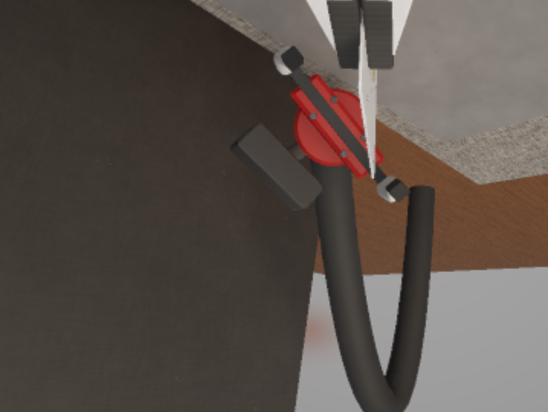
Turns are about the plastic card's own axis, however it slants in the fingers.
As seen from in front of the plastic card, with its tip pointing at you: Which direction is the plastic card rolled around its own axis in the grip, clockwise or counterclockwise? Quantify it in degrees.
0°
